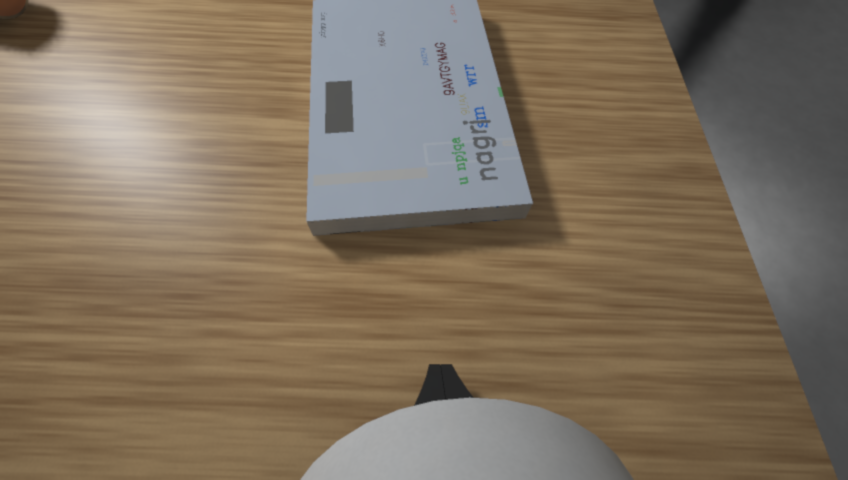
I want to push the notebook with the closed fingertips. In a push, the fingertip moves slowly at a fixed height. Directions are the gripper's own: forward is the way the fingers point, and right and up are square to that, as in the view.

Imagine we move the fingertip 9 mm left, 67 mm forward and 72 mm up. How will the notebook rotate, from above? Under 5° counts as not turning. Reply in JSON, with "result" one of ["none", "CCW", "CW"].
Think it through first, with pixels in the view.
The push goes from (440, 369) to (412, 146).
In the view, it goes mostly up.
The center of mass is at (406, 96).
The push's line passes through the center of mass.
Pushing up, through the center of mass, slides it with almost no turn.
Answer: {"result": "none"}

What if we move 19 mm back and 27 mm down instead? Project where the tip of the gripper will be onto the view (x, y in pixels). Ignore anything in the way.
(443, 478)

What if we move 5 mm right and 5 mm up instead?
(454, 356)
